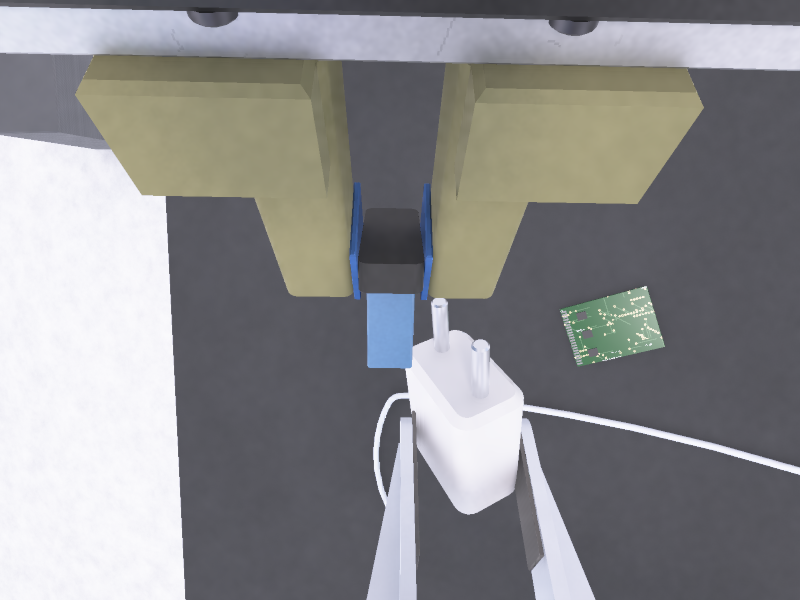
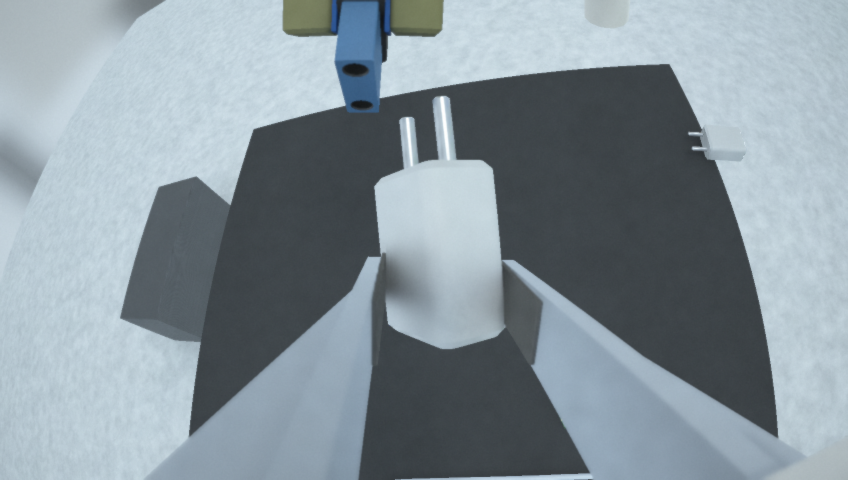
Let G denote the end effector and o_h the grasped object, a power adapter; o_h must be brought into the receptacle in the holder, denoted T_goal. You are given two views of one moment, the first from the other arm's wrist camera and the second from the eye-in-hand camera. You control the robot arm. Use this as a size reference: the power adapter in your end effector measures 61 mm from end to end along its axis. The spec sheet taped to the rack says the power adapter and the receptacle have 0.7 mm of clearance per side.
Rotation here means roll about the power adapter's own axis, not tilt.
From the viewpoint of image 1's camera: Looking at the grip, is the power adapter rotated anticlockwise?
Yes

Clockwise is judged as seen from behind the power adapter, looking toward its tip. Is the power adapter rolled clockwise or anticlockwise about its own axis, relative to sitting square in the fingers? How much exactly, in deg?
Clockwise, 26°

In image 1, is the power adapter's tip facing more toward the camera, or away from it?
Toward
